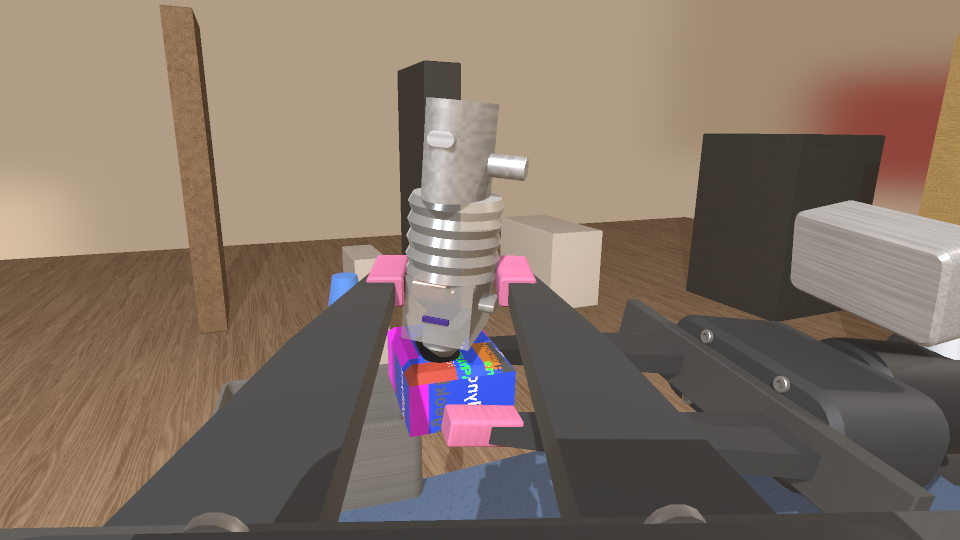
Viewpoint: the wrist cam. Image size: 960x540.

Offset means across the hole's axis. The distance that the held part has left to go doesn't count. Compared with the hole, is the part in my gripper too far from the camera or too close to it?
It's too close to the camera.
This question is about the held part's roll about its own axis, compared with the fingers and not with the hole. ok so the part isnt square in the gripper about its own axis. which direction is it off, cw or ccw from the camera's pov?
cw
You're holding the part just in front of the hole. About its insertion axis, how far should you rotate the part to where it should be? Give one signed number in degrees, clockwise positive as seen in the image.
-33°
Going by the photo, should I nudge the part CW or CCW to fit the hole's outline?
Nudge it 33° CCW.
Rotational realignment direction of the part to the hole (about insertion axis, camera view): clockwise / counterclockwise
counterclockwise
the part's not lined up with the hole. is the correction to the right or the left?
to the left
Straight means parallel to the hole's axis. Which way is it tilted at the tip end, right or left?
left
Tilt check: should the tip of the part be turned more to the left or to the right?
right
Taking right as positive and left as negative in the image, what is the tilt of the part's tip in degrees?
-4°
